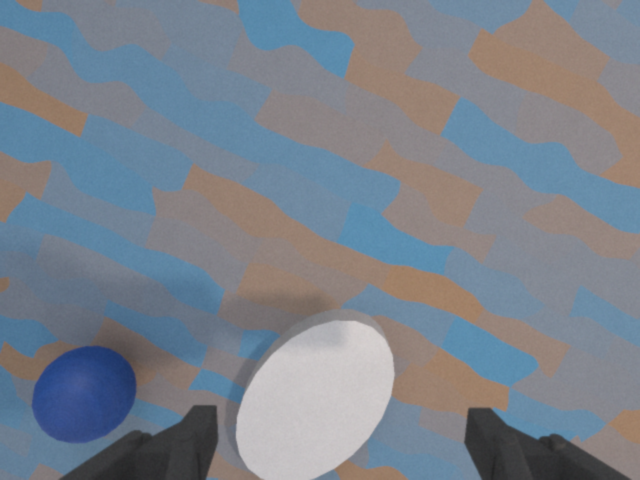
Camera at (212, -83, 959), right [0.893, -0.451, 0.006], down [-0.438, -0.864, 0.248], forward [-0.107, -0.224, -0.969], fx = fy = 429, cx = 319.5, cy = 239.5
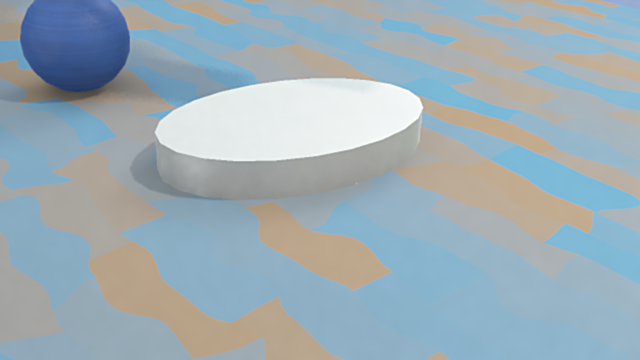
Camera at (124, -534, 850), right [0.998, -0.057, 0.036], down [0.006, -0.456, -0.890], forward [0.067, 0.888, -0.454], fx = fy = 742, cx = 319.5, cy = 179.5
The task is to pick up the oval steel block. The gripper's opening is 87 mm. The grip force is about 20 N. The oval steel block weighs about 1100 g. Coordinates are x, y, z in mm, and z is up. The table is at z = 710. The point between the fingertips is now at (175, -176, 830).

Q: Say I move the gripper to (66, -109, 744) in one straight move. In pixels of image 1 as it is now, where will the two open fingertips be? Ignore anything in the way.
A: (12, 300) and (176, 302)

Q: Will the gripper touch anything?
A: No.
